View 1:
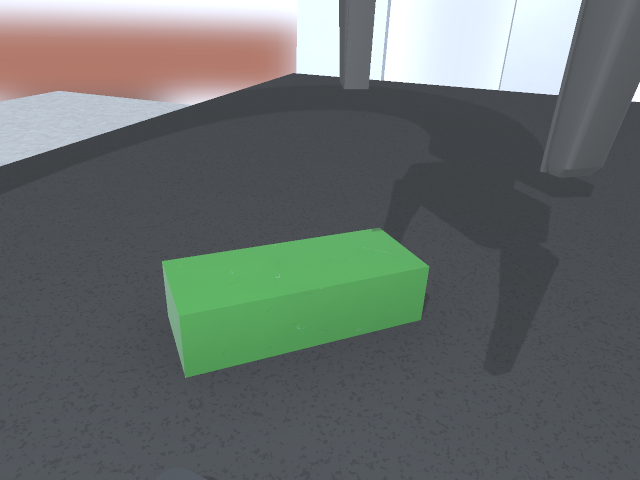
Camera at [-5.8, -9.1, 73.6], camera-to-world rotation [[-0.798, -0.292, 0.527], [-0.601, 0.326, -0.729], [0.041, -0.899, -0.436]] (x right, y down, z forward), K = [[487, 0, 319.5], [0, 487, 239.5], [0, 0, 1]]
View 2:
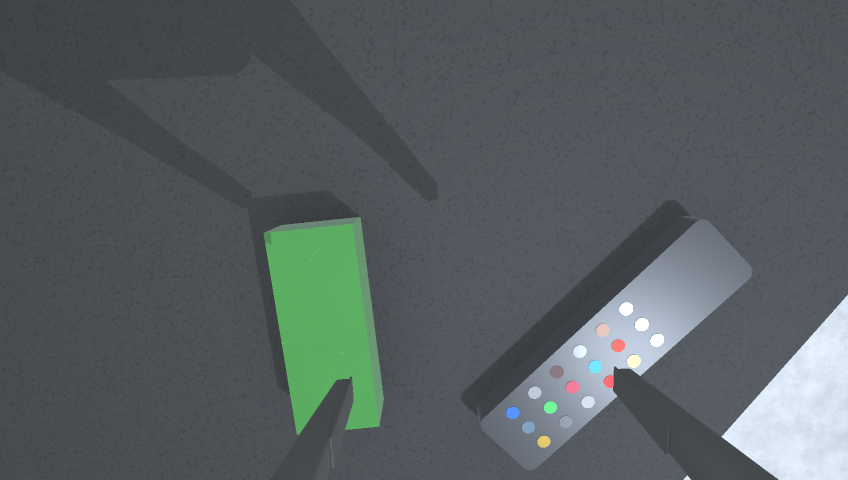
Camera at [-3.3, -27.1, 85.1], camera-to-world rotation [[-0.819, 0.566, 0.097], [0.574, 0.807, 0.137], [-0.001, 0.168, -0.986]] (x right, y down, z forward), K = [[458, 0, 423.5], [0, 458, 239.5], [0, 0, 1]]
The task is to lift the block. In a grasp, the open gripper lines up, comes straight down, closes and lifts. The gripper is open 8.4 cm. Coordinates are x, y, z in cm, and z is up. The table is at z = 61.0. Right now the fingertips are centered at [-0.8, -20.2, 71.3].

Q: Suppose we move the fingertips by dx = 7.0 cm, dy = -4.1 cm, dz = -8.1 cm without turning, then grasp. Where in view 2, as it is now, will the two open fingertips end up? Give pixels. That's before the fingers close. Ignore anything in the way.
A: [216, 321] and [384, 314]

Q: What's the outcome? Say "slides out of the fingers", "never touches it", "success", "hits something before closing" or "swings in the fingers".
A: success

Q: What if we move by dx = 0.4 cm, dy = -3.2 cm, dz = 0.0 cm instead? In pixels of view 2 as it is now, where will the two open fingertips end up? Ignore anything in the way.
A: [282, 316] and [549, 306]

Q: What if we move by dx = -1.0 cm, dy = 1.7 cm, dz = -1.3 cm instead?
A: [409, 393] and [647, 384]
